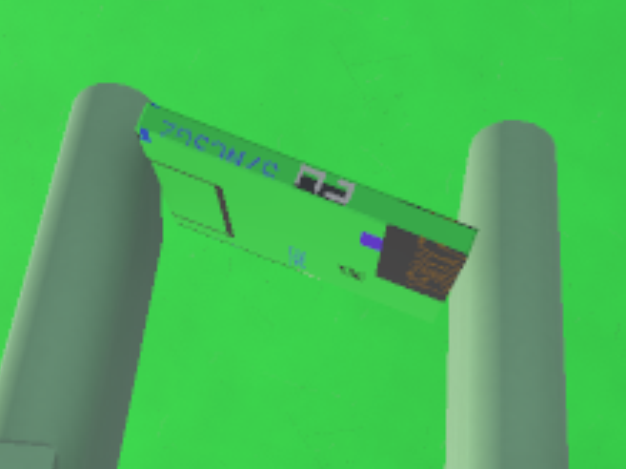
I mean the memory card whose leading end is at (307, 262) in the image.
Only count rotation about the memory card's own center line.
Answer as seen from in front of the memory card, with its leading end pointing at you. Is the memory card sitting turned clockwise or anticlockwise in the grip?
Anticlockwise

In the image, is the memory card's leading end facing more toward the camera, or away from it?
Away
